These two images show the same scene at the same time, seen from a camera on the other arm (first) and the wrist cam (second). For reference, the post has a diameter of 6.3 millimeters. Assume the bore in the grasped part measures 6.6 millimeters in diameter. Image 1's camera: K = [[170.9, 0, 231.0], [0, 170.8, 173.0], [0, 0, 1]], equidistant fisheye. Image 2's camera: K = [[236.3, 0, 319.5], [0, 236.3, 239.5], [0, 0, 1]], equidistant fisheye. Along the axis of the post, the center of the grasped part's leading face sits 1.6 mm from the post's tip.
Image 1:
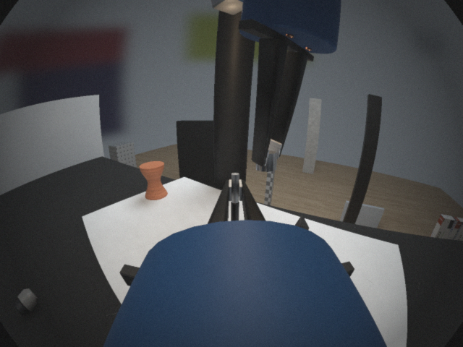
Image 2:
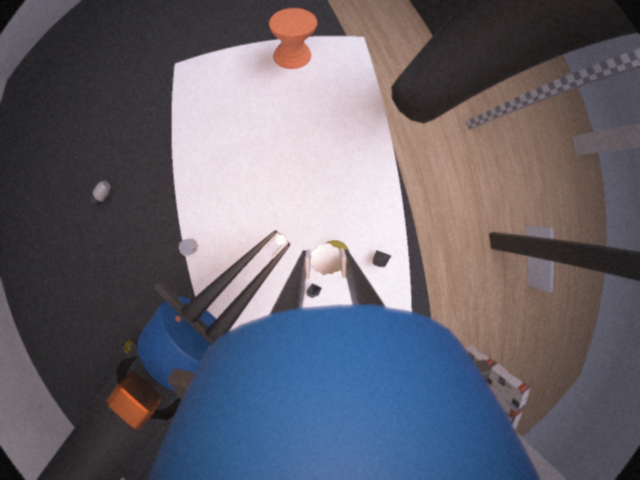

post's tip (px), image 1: [235, 173]
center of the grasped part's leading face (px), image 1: [266, 168]
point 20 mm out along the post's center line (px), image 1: [235, 150]
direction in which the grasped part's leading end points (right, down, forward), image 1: [0.04, 0.96, 0.29]
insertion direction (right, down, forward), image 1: [0.00, 0.97, 0.26]
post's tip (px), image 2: [280, 239]
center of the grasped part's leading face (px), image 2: [323, 257]
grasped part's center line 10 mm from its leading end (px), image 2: [325, 258]
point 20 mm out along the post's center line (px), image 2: [280, 240]
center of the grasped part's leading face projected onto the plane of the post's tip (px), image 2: [322, 257]
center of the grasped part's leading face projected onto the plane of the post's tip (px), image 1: [265, 170]
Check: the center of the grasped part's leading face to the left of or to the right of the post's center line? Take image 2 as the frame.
right
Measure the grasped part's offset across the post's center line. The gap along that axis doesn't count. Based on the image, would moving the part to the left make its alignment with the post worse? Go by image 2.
No
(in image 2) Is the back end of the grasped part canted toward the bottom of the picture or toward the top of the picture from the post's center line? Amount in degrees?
0°
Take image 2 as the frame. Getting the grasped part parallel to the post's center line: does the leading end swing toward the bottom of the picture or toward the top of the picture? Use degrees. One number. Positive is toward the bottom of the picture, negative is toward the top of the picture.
0
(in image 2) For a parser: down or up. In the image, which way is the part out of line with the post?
down
